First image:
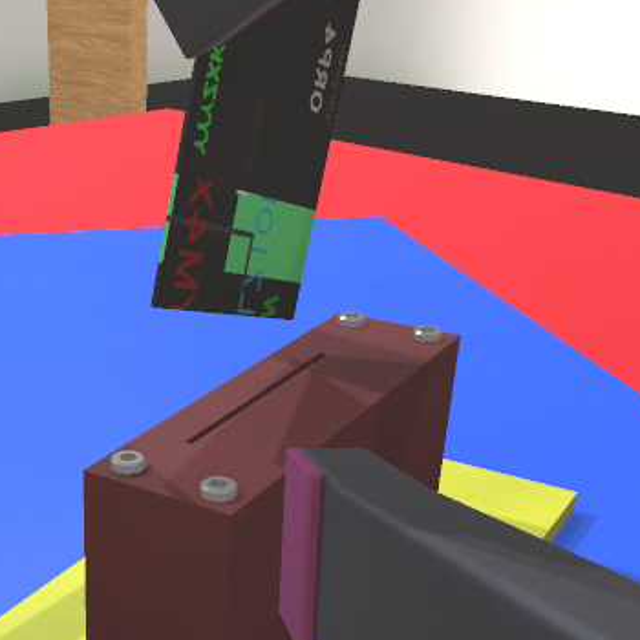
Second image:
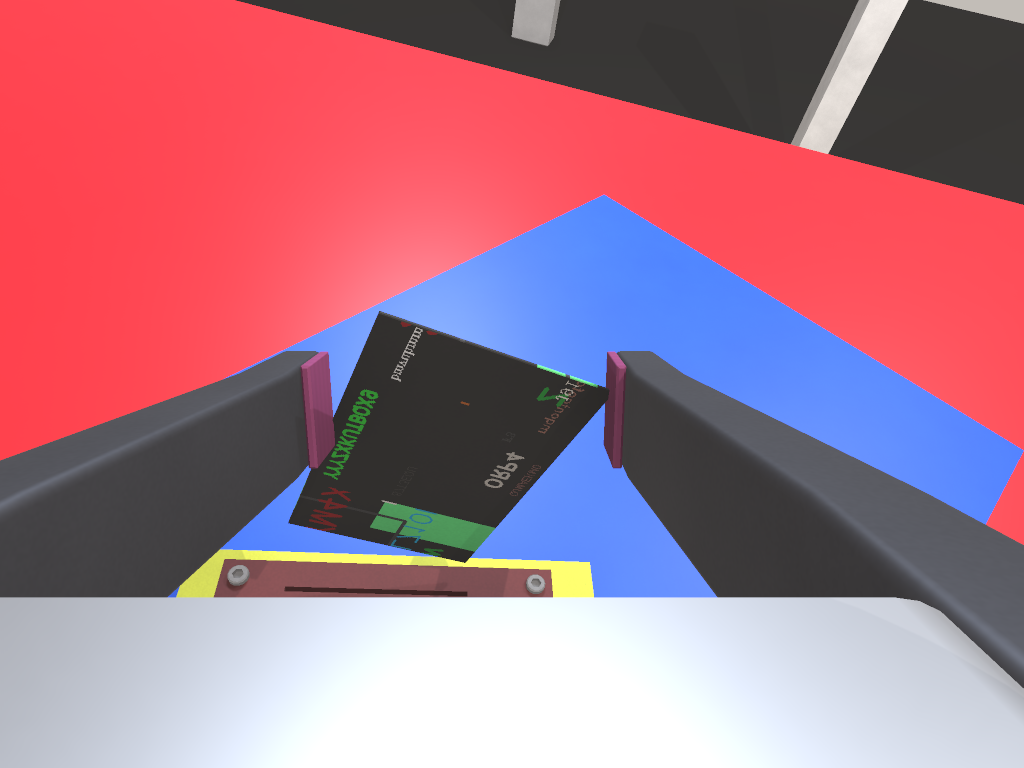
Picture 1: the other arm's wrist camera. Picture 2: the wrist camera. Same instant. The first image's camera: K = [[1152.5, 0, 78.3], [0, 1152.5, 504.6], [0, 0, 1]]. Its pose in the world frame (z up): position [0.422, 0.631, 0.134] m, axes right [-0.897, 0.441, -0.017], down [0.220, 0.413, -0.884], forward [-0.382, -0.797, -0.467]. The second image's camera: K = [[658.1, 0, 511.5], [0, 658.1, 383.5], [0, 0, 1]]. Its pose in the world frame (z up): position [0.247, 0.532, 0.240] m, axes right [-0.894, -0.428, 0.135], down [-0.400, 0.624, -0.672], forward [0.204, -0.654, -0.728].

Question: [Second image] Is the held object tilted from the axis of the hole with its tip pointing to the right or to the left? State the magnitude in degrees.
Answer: left, 18°
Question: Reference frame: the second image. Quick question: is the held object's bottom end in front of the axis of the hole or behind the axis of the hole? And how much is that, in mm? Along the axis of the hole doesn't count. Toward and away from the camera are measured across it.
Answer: behind, 8 mm
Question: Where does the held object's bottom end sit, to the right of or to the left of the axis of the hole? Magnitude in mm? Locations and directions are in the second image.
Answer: right, 1 mm
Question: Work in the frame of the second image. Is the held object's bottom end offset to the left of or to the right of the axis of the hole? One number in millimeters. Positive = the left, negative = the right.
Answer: -1
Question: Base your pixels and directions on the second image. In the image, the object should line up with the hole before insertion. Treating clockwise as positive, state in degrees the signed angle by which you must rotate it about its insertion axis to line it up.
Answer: -2°
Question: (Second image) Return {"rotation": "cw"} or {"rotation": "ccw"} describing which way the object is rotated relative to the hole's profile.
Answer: {"rotation": "cw"}
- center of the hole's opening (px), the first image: [261, 394]
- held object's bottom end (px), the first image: [228, 314]
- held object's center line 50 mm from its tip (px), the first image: [281, 41]
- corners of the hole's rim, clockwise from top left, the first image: [187, 440], [318, 354], [325, 355], [194, 442]
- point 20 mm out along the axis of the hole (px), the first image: [267, 295]
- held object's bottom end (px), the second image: [380, 542]
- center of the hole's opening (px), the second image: [377, 591]
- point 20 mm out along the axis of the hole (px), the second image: [376, 559]
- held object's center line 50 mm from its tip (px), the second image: [441, 449]
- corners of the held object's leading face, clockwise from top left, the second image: [293, 521], [461, 559], [460, 562], [292, 524]
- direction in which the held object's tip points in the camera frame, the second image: [-0.43, 0.62, 0.66]
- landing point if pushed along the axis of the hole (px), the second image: [381, 566]
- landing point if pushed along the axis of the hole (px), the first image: [225, 385]
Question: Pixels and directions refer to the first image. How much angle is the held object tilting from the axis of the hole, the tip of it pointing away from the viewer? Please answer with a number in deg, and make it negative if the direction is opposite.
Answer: -16
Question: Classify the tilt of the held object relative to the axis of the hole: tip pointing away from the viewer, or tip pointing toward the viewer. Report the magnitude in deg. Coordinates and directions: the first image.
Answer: toward, 16°
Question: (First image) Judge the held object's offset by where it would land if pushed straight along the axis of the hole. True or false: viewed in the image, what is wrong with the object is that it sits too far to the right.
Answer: False
